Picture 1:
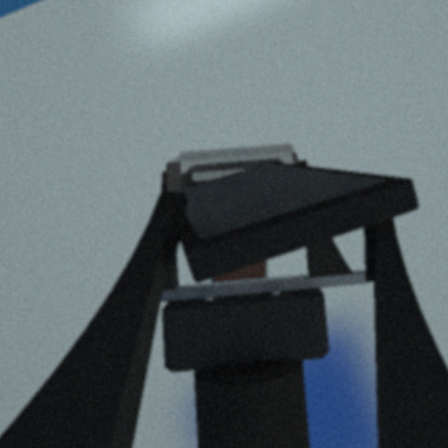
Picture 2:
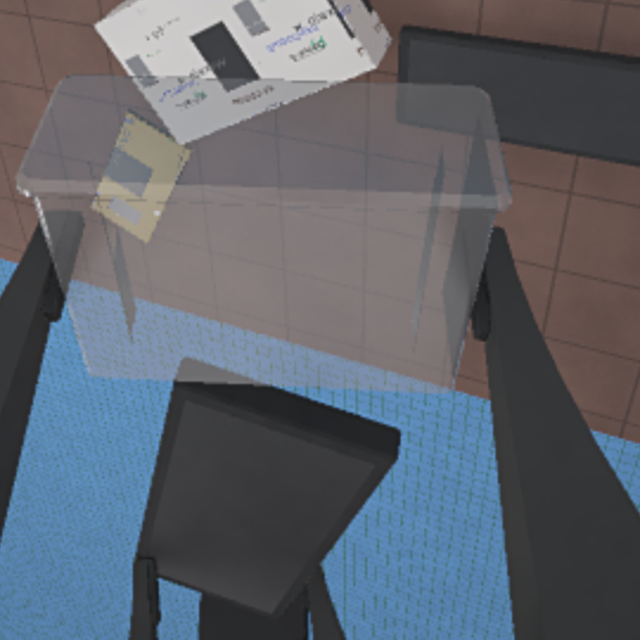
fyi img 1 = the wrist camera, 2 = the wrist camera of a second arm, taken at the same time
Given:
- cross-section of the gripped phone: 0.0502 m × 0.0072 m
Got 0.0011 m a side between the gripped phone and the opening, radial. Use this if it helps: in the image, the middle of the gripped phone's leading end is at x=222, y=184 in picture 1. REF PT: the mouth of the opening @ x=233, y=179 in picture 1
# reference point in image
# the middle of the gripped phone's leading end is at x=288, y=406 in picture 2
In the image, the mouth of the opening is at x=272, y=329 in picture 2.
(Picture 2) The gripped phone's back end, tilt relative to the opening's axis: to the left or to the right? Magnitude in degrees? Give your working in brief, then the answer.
Tip at x=288, y=406
50 mm back along its center line: x=249, y=492
If it were straight, that would be at x=289, y=505
The difference has a component of 40.2 px to the left
At about 3.91 px/mm, that's 40.2 / 3.91 = 10.3 mm
Its back end leans asin(10.3 / 50) = 12° that way, so its tip points to the right
Final answer: Left, 12 degrees
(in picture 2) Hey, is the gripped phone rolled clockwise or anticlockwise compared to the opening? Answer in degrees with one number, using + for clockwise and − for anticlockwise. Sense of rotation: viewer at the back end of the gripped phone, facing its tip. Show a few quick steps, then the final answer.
Across its tip, its midline runs from x=181, y=369 to x=397, y=443
Matched to the opening, that would run from x=175, y=389 to x=398, y=423
So it's rolled about 10° anticlockwise
Final answer: -10
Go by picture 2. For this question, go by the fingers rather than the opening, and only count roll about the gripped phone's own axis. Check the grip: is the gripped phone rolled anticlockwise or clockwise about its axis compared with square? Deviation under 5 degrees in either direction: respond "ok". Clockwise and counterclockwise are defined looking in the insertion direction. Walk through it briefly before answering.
Across its tip, its midline runs from x=181, y=369 to x=397, y=443
Square in the fingers, that would run from x=174, y=404 to x=396, y=407
So it's rolled about 18° anticlockwise
Final answer: Anticlockwise
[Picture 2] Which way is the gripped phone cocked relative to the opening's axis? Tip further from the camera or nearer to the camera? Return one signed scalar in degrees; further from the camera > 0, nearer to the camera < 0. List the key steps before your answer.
Tip at x=288, y=406
50 mm back along its center line: x=249, y=492
If it were straight, that would be at x=289, y=505
The difference has a component of 12.7 px further from the camera
At about 4.14 px/mm, that's 12.7 / 4.14 = 3.1 mm
Its back end leans asin(3.1 / 50) = 4° that way, so its tip points nearer to the camera
Final answer: -4
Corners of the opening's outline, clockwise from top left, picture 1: x=179, y=174, x=285, y=165, x=286, y=184, x=180, y=193
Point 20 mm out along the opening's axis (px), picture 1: x=231, y=184
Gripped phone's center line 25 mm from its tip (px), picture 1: x=231, y=189
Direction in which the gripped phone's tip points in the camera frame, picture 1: [-0.24, 0.05, 0.97]
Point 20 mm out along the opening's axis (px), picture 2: x=274, y=385
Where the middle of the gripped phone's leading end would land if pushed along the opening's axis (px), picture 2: x=287, y=321
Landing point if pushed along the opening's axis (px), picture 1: x=227, y=176
